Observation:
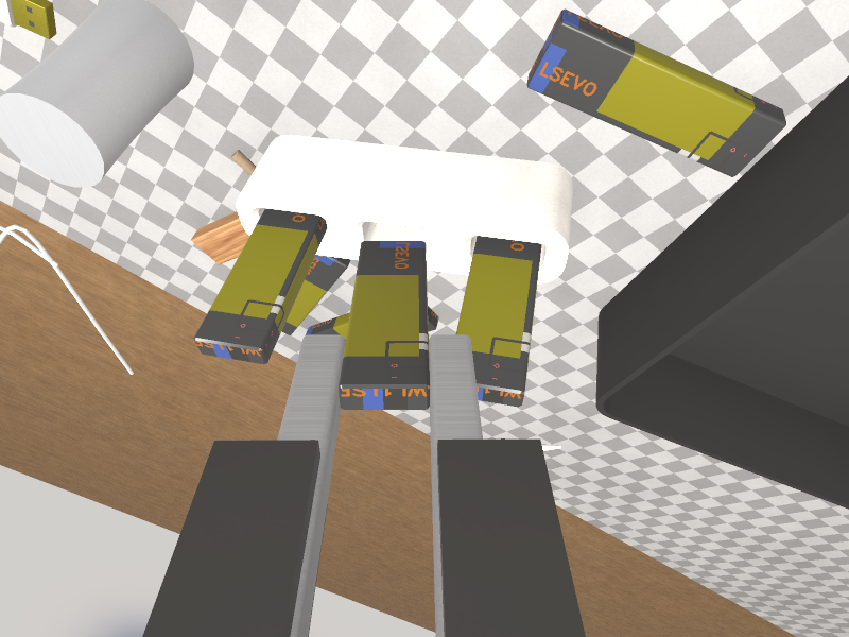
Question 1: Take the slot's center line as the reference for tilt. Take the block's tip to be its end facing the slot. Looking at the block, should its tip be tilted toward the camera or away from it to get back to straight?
toward
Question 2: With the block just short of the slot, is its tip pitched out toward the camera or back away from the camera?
Back away from the camera
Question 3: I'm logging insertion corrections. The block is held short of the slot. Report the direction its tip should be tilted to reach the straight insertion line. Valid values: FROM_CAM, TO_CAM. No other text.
TO_CAM
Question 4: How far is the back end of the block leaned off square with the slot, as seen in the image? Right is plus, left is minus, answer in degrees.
7°
